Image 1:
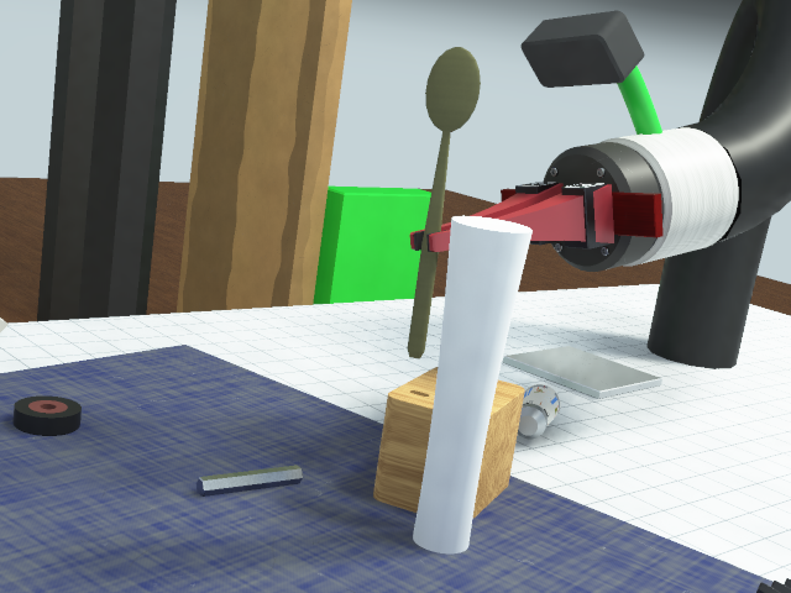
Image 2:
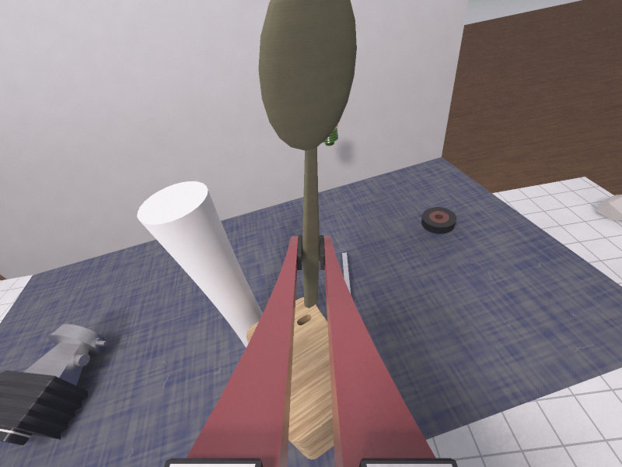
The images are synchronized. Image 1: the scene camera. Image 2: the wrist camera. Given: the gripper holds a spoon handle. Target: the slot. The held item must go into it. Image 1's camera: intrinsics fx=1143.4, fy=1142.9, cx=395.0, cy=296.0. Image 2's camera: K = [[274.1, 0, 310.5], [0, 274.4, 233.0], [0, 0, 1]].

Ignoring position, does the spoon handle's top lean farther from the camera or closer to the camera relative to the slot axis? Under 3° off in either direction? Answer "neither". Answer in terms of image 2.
closer
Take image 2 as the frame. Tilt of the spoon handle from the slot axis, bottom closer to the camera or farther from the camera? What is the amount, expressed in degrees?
farther, 10°
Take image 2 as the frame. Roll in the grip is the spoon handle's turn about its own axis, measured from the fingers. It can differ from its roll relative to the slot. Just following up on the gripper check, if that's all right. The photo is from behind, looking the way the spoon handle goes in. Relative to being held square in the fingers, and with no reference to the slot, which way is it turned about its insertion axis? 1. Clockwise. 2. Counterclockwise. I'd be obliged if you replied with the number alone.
2
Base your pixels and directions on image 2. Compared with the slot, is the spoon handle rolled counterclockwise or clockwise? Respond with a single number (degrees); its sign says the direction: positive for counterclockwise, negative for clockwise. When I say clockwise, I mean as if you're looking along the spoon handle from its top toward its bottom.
1
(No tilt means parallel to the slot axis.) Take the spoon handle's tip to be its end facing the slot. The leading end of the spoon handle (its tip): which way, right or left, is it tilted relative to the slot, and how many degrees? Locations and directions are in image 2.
Left, 7°
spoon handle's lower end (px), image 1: (414, 358)
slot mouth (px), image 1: (419, 393)
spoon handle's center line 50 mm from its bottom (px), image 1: (429, 256)
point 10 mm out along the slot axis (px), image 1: (422, 374)
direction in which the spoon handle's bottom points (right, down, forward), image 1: [-0.14, 0.99, 0.01]
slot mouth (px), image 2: (304, 319)
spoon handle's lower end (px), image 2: (310, 305)
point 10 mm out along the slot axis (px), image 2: (301, 311)
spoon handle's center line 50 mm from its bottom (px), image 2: (310, 259)
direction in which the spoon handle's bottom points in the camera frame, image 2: [0.00, 0.64, 0.77]
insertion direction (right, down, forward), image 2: [0.16, 0.72, 0.67]
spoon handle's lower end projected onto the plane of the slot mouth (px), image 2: (314, 318)
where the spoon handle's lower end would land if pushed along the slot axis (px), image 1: (410, 388)
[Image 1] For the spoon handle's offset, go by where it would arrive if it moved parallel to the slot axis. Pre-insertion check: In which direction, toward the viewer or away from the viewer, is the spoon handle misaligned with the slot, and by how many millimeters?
Away from the viewer, 5.2 mm
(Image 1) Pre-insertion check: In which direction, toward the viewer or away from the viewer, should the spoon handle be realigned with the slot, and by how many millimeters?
Toward the viewer, 5.2 mm
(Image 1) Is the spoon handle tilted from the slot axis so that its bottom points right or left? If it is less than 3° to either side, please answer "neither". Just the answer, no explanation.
neither
